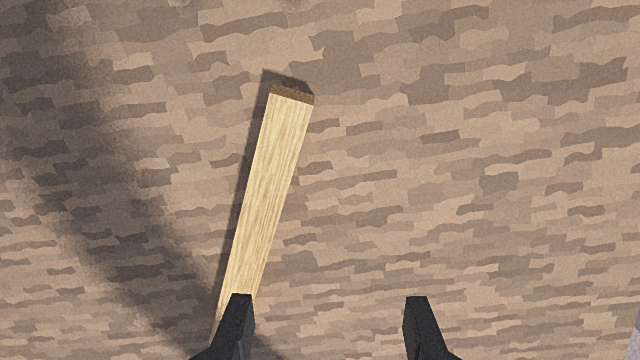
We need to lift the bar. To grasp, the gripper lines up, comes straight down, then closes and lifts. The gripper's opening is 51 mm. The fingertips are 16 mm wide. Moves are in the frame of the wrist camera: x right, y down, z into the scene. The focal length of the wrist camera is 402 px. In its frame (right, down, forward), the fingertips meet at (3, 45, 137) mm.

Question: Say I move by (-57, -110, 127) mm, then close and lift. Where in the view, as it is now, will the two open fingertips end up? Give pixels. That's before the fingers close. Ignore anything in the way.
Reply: (198, 80) and (276, 80)

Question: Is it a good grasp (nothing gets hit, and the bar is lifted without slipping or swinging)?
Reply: No

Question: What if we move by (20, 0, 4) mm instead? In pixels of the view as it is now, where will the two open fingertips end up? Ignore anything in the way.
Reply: (313, 306) and (459, 308)

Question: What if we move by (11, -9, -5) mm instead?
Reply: (284, 287) and (440, 290)

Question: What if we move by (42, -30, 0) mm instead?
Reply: (376, 222) and (527, 224)
